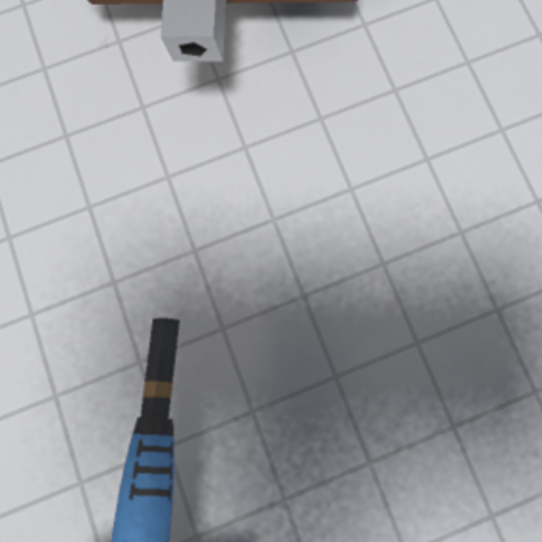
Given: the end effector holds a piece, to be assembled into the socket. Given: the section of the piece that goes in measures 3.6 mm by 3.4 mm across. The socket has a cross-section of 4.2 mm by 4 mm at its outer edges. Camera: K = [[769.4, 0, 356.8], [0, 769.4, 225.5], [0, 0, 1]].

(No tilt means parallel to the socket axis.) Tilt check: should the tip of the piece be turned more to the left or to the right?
left

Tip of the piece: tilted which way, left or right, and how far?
3° to the right

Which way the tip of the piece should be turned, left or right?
It should be turned to the left.

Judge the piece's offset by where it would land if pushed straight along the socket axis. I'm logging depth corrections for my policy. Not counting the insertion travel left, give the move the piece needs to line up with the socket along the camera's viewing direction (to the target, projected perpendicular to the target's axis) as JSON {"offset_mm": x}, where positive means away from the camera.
{"offset_mm": 3}

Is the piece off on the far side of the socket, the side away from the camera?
No

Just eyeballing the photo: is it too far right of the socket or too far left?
It's too far left.

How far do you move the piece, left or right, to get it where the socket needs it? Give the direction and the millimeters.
1 mm right
